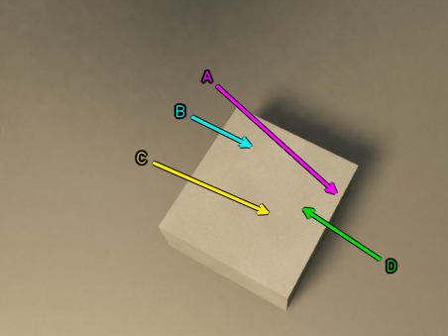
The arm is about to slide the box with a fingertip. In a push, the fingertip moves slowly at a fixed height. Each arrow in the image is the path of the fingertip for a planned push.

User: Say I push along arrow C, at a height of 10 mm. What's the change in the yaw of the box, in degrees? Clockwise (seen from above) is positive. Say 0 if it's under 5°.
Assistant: 0
